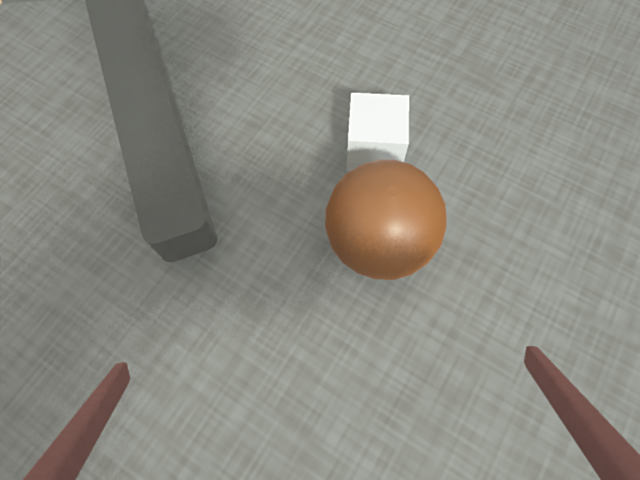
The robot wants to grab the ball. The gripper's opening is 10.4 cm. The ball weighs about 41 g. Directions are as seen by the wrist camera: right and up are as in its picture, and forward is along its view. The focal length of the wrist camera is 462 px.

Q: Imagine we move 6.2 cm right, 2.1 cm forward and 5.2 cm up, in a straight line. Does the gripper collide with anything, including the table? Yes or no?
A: No
